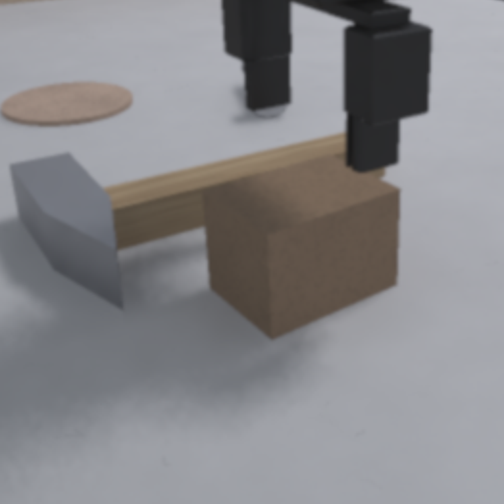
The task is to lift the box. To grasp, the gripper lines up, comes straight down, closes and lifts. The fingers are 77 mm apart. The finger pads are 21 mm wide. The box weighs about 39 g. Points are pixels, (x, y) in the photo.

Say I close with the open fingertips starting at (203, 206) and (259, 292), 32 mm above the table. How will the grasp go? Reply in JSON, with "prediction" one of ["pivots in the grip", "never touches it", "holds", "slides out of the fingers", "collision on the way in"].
{"prediction": "holds"}
